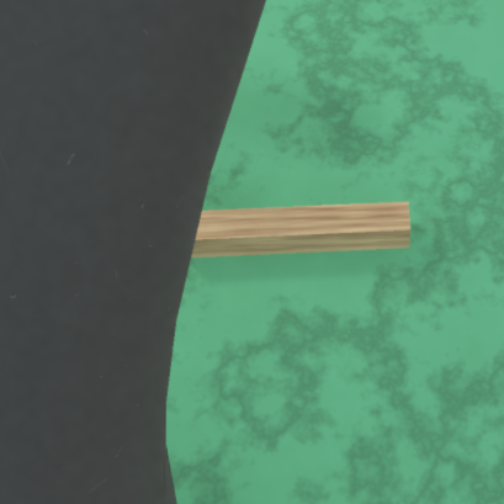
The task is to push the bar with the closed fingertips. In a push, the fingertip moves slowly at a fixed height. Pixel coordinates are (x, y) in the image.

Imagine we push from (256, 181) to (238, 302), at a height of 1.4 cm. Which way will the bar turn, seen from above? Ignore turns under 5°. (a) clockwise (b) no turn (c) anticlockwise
c
